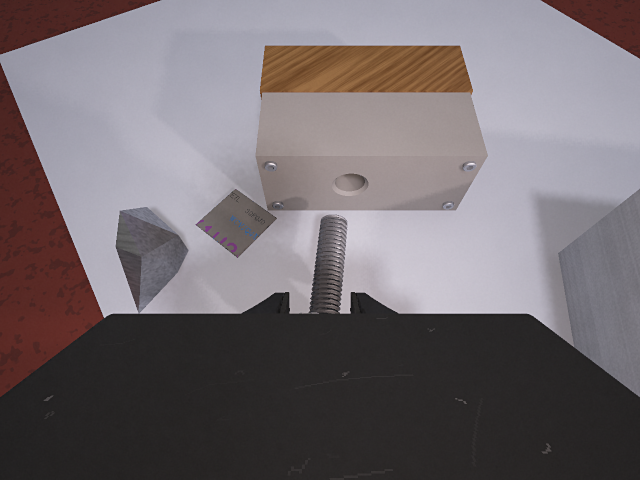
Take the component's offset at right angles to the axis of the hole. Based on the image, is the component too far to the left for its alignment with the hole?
Yes
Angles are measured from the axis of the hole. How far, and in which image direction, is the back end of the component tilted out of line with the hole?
6° to the left
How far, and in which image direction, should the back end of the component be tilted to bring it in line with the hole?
6° to the right
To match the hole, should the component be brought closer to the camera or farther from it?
Closer
